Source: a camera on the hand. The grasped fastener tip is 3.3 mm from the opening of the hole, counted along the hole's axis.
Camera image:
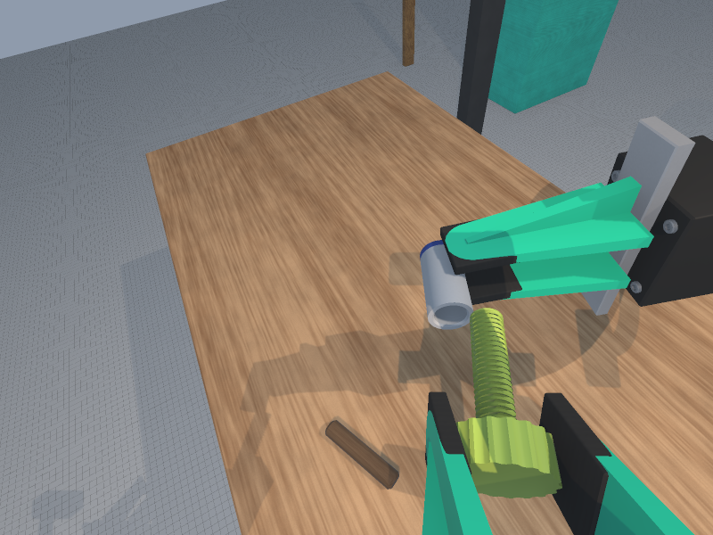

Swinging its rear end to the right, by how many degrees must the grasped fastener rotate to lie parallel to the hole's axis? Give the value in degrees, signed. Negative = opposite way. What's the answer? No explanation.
7.2
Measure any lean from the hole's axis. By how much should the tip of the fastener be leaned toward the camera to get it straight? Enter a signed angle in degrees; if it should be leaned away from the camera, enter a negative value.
3.6°
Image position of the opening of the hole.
(450, 316)
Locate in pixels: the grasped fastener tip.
(485, 317)
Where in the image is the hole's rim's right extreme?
(467, 313)
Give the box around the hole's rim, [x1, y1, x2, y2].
[434, 306, 467, 326]
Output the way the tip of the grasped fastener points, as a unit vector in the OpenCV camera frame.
[0.16, -0.71, 0.69]
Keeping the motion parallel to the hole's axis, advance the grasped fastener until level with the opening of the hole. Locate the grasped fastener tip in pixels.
(484, 310)
